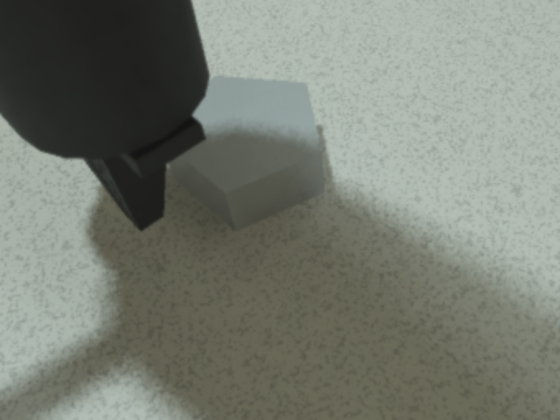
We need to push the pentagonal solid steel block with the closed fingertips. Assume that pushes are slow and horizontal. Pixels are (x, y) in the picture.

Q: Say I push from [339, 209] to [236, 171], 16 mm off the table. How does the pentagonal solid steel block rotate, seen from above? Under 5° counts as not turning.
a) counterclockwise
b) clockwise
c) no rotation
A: b
